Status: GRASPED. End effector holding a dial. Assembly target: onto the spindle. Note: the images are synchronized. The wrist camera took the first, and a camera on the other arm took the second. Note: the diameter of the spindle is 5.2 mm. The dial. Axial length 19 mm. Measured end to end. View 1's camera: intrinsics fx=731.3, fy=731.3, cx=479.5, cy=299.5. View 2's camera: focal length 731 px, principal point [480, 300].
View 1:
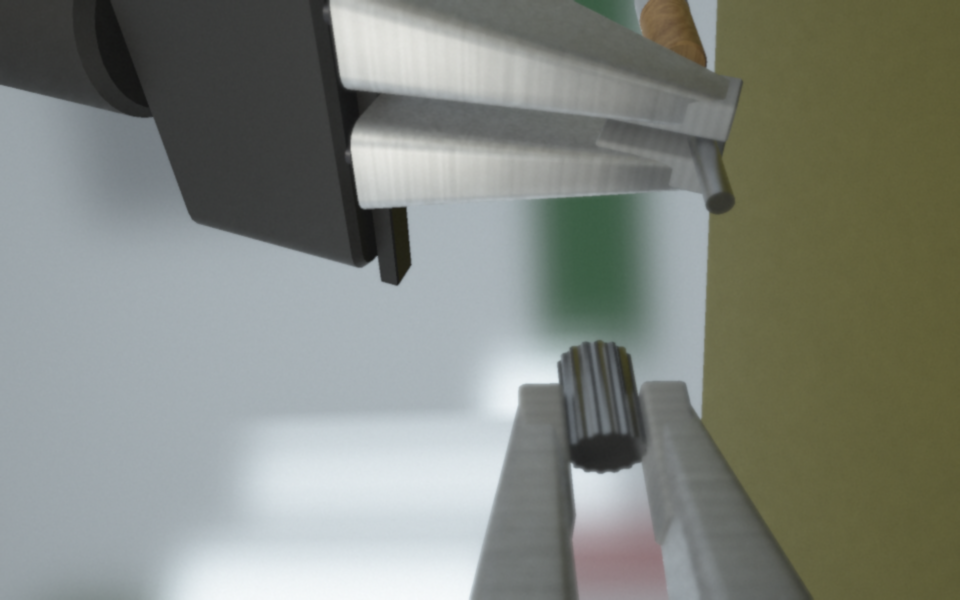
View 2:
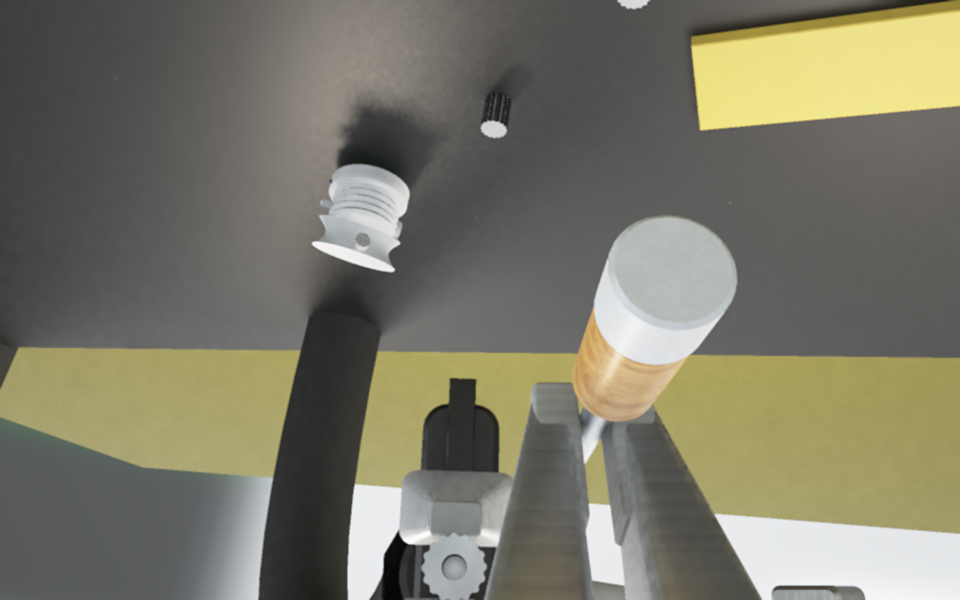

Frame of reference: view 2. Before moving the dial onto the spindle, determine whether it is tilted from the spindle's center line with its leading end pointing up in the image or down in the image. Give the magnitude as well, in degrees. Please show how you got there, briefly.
Leading end at [454, 567]
10 mm back along its center line: [454, 568]
If it were straight, that would be at [456, 570]
The difference has a component of 2.3 px up in the image
At about 4.66 px/mm, that's 2.3 / 4.66 = 0.5 mm
Its back end leans asin(0.5 / 10) = 3° that way, so its leading end points down in the image
Answer: 3° down

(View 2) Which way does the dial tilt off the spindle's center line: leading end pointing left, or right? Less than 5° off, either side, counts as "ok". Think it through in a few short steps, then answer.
Leading end at [454, 567]
10 mm back along its center line: [454, 568]
If it were straight, that would be at [456, 570]
The difference has a component of 1.5 px left
At about 4.38 px/mm, that's 1.5 / 4.38 = 0.3 mm
Its back end leans asin(0.3 / 10) = 2° that way, so its leading end points right
Answer: ok

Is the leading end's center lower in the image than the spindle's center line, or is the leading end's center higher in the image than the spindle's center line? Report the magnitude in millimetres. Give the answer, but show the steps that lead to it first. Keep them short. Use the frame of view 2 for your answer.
Leading end at [454, 567], spindle at [576, 453]
Gap along the axis ≈ 17.2 mm
Pushed straight on, it lands at [450, 560]
Its miss has a component of 107.3 px down in the image
Scale that way ≈ 5.15 px/mm
Offset = 107.3 / 5.15 = 20.8 mm
Answer: 20.8 mm lower
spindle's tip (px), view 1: [720, 203]
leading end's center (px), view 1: [594, 363]
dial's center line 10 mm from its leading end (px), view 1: [600, 407]
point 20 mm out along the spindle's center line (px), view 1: [743, 280]
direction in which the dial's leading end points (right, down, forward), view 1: [-0.01, -0.74, 0.67]
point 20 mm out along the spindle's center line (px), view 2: [566, 471]
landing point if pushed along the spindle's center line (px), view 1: [588, 298]

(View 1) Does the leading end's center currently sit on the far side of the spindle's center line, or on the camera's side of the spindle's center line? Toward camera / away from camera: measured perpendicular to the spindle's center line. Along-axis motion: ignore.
far side

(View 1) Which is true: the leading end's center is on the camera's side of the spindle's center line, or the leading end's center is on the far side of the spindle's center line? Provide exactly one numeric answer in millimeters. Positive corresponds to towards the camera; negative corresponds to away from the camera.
-18.4
